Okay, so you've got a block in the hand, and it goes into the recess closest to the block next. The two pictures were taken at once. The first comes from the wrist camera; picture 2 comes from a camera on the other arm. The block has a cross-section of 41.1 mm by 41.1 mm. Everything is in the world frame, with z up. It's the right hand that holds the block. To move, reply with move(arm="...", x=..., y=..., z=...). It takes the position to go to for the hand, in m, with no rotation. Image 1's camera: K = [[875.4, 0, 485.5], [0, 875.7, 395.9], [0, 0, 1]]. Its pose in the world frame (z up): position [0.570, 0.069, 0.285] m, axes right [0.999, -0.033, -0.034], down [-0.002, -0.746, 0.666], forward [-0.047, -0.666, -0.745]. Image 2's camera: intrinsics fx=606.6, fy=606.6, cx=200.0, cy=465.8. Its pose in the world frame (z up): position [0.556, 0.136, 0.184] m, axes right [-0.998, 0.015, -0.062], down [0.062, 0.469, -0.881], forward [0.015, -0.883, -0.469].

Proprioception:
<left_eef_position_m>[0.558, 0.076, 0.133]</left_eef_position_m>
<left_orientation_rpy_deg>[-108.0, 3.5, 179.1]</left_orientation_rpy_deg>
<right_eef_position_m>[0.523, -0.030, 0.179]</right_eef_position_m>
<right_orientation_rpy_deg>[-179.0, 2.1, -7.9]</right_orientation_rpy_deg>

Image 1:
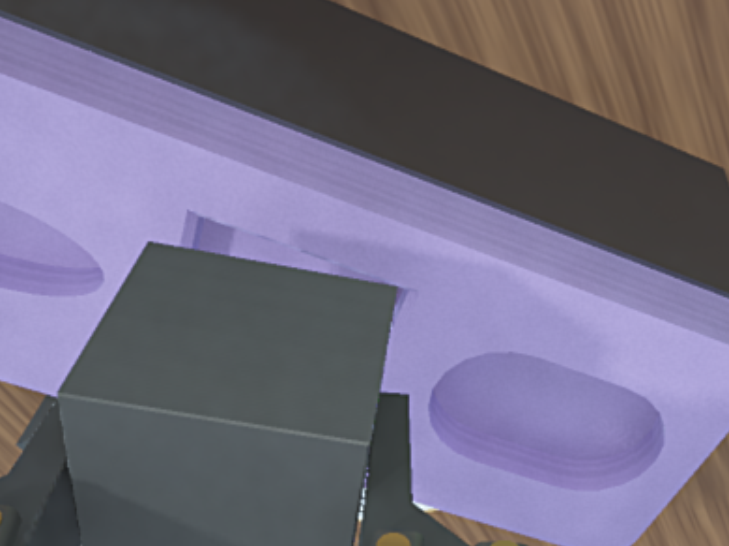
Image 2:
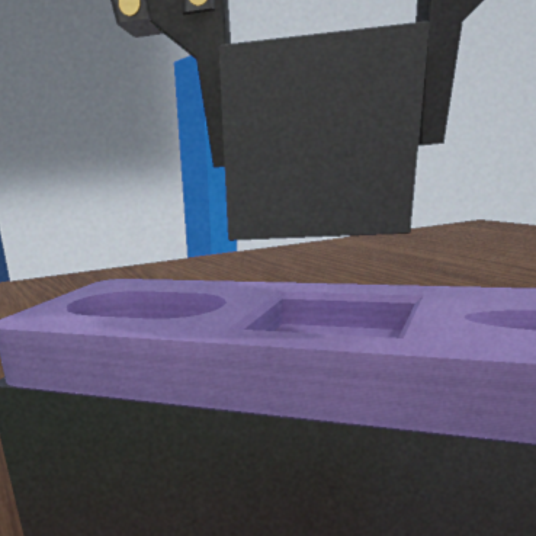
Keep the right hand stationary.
move(arm="right", x=0.523, y=-0.030, z=0.179)

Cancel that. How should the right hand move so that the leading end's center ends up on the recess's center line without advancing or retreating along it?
move(arm="right", x=0.516, y=-0.046, z=0.179)
